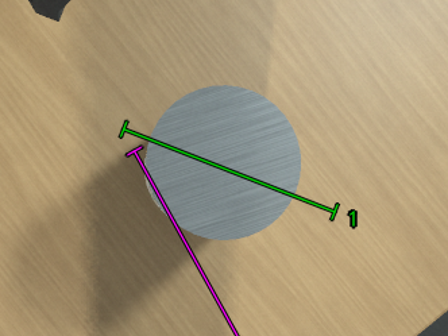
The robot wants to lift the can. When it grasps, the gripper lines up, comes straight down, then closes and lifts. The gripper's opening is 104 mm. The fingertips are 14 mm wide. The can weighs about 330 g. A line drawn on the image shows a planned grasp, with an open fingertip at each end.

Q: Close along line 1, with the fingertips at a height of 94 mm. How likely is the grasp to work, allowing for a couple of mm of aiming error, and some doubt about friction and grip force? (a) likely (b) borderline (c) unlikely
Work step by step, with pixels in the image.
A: Open fingertips: (123, 129) and (334, 211)
Way in: clear.
The fingers overlap it by 28 mm from their tips.
Width at the pads: 66 mm
Once gripped, the pads press on it head-on.
Weight: about 330 g
Center of mass: (210, 166), 1 mm horizontally from the middle of where it's gripped
The pads can hold that.
Answer: a
